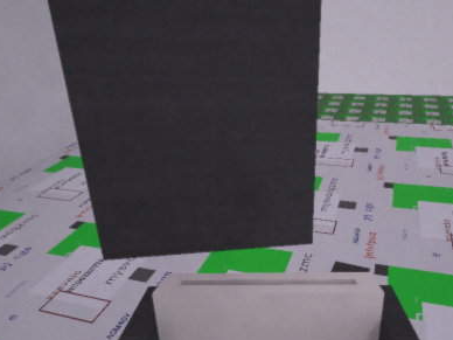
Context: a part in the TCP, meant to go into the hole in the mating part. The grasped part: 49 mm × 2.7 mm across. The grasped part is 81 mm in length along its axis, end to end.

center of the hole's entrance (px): (267, 282)
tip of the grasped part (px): (213, 250)
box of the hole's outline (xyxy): [178, 279, 357, 285]
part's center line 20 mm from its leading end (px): (206, 162)
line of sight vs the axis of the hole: 67°
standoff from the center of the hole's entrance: 13.0 mm
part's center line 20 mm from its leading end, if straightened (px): (206, 162)
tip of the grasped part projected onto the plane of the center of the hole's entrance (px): (217, 299)
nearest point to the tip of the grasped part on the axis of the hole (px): (266, 237)
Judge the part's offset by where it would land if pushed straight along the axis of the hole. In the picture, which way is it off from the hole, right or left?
left
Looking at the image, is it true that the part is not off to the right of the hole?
Yes
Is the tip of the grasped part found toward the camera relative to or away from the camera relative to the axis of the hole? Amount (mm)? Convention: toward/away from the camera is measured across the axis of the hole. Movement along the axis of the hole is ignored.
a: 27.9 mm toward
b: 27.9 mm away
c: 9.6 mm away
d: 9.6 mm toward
d
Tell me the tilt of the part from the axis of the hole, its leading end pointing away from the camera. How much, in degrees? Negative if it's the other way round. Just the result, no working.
0
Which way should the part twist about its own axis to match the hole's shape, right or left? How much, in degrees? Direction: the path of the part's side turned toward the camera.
13° left
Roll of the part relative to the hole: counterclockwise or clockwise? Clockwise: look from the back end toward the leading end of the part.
counterclockwise
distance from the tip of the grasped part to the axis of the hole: 16.7 mm
